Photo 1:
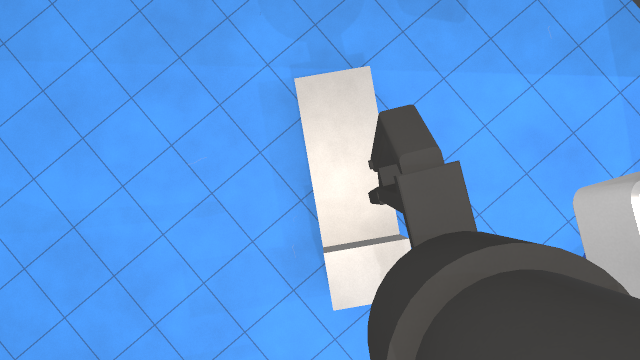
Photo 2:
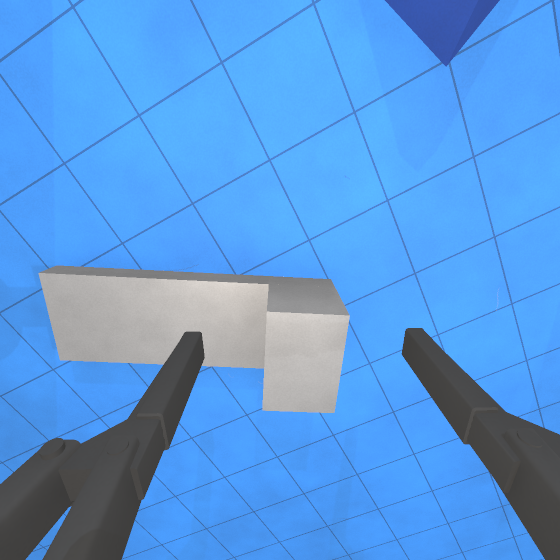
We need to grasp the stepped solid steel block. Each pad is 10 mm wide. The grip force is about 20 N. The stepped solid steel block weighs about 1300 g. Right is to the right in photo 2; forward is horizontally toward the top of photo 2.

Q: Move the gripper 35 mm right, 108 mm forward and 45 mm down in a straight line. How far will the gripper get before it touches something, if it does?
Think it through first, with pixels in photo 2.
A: Path of the gripper's tip: (303, 343) to (380, 71)
Height above the table: 51 mm to 6 mm
Nothing is in the way.
Answer: All the way
